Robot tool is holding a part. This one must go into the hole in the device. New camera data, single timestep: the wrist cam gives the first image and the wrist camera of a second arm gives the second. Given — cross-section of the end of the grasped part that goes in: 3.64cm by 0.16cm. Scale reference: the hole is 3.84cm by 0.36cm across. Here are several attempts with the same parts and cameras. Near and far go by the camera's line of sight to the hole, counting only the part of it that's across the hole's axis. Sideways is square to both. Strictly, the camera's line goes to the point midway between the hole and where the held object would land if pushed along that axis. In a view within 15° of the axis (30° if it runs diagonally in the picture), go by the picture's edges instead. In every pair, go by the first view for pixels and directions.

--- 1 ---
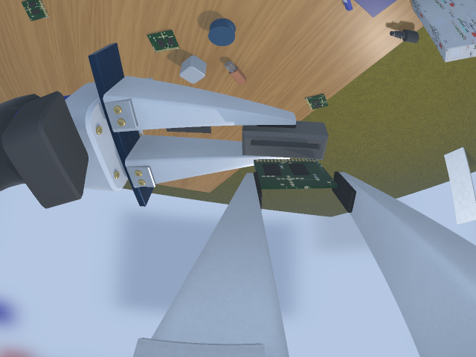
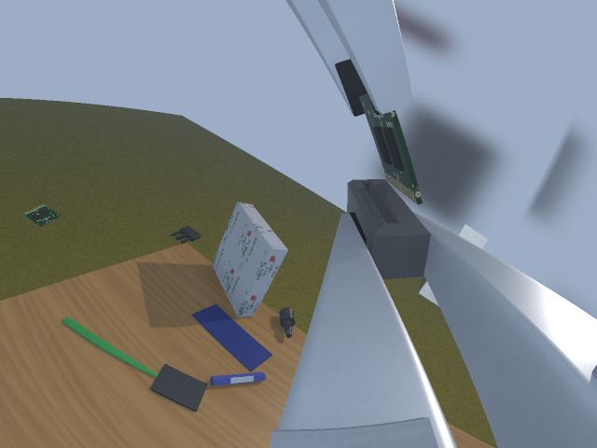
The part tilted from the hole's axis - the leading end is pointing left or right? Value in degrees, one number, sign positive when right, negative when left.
-9
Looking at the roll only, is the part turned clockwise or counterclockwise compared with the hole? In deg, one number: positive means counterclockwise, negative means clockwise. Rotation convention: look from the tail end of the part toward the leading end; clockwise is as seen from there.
0
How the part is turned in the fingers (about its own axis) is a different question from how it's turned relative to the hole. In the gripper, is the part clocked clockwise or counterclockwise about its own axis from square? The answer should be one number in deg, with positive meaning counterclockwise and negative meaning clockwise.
0
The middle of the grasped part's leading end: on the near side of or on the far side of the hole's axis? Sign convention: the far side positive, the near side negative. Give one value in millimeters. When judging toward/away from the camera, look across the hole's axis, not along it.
9
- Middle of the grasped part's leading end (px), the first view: (285, 160)
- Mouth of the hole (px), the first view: (285, 144)
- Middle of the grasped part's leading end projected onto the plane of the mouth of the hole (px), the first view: (285, 157)
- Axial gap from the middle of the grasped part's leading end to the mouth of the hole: 2 mm

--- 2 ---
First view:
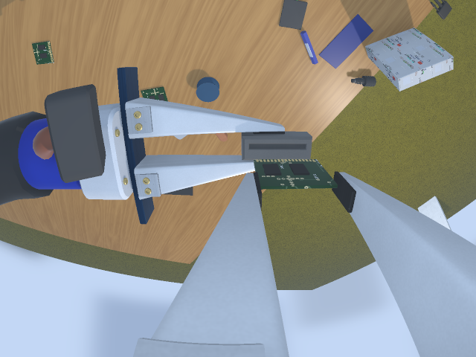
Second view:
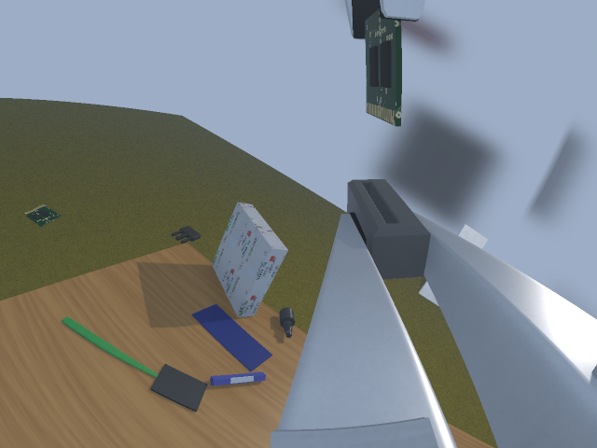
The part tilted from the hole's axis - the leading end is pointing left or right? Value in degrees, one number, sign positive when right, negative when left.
0
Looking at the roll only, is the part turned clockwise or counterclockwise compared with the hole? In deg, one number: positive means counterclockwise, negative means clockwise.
0
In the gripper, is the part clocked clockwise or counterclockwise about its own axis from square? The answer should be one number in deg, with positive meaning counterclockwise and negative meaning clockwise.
0
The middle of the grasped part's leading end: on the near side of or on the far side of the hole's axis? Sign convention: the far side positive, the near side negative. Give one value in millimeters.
0
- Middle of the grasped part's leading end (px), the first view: (285, 160)
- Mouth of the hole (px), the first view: (278, 146)
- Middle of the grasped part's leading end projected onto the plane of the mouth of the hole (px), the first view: (278, 146)
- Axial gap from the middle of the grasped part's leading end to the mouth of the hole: 27 mm

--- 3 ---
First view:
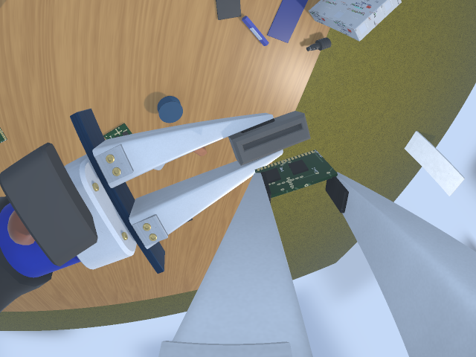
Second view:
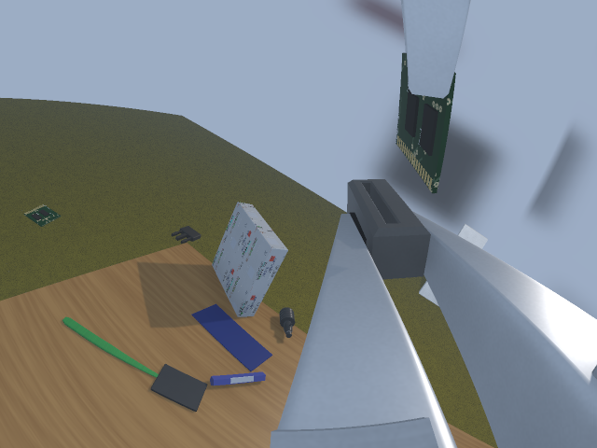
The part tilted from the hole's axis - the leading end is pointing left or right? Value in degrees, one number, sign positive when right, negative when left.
11
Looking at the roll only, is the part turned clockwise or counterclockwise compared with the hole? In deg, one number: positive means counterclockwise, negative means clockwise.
1
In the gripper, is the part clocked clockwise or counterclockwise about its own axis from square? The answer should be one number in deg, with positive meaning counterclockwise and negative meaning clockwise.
19
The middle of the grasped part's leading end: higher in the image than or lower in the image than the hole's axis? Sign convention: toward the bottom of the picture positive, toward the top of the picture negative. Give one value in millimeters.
11
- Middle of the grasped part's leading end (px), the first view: (285, 160)
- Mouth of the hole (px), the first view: (273, 136)
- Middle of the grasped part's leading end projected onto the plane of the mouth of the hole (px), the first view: (278, 154)
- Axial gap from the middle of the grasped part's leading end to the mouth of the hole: 12 mm

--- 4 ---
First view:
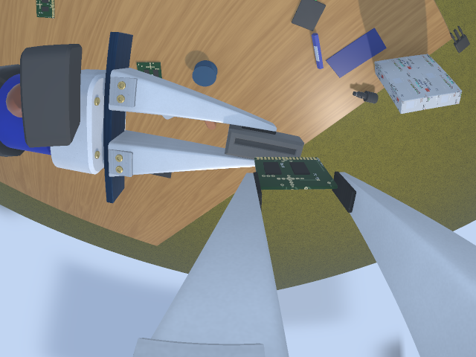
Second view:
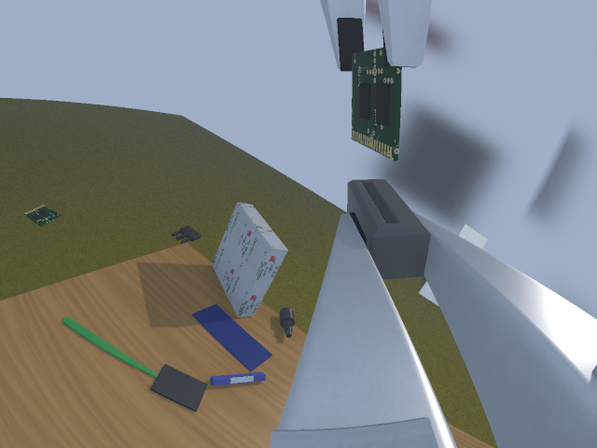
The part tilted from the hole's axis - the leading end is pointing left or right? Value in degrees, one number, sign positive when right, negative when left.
1
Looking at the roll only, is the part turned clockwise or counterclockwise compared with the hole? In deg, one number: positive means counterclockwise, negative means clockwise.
11
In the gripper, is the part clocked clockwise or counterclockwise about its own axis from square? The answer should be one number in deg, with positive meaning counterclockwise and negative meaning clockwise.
0
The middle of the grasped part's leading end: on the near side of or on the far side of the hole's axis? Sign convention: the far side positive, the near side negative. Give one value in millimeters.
5
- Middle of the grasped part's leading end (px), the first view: (286, 158)
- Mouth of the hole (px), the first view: (265, 146)
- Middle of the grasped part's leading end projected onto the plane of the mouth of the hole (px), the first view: (282, 149)
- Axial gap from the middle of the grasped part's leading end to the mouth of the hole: 15 mm

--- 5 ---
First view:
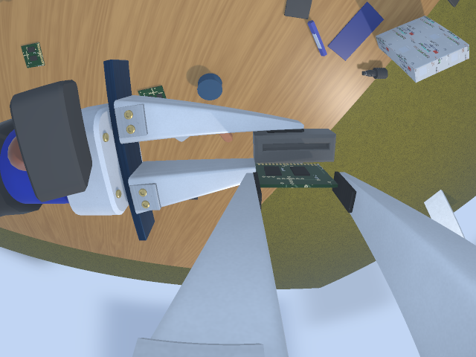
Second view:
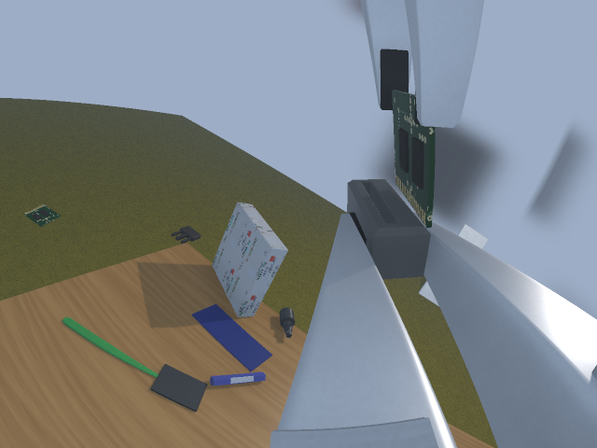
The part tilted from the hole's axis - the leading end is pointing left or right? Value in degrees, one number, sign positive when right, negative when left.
2
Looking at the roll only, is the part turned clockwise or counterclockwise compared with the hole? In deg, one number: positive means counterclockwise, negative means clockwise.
-2
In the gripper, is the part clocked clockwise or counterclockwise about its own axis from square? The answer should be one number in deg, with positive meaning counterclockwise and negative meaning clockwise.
0
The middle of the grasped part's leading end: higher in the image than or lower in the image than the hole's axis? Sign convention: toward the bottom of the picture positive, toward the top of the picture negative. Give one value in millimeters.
10
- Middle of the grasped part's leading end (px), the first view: (287, 164)
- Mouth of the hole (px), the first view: (297, 146)
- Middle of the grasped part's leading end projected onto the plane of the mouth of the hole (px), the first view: (286, 163)
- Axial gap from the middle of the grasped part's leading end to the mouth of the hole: 1 mm
